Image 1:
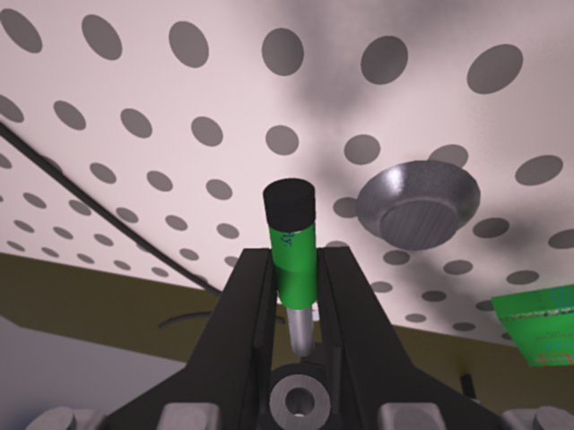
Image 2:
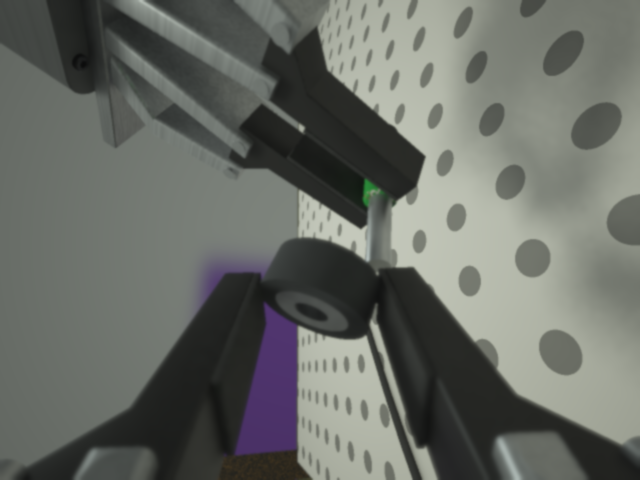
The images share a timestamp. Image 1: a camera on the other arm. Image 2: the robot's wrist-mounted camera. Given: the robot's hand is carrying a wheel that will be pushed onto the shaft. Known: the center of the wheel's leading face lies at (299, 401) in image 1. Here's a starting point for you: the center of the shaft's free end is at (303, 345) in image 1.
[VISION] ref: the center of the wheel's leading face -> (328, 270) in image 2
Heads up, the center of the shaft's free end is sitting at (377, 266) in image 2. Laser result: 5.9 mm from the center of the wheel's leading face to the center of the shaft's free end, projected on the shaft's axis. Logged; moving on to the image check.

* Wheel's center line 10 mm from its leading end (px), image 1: (299, 422)
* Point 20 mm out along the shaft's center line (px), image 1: (306, 376)
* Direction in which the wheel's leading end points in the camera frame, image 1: [0.01, -0.93, -0.36]
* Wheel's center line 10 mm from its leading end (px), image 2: (315, 302)
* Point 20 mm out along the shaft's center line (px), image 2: (374, 334)
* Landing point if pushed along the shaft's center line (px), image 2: (331, 251)
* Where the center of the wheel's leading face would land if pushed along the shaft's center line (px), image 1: (298, 391)
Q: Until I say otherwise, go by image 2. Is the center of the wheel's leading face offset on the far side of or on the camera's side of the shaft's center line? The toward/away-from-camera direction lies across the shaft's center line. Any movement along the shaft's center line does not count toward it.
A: Camera's side
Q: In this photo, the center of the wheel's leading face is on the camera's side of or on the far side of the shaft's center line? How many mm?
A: Camera's side, 5.6 mm
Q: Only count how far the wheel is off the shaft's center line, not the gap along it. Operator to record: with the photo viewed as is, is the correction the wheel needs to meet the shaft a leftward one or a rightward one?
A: Rightward
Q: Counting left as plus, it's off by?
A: 13.3 mm
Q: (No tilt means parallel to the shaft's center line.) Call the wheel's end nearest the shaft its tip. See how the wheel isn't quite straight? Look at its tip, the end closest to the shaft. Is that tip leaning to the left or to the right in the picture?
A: Right
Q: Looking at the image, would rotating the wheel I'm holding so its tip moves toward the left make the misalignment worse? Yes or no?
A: No
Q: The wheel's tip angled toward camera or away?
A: away
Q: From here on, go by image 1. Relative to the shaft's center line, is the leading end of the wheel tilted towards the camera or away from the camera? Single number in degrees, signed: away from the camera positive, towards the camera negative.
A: +12
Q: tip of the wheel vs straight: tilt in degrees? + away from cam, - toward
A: +12°
